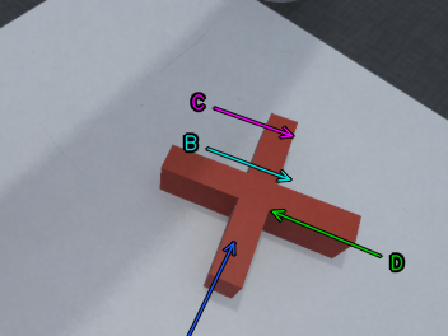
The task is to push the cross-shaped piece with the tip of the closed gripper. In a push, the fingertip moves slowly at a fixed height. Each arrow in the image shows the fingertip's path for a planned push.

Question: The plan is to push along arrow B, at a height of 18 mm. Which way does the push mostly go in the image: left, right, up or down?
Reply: right

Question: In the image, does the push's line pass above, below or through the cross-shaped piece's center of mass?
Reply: Above it

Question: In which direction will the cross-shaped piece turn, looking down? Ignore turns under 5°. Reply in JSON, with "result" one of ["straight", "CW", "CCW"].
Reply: {"result": "CW"}
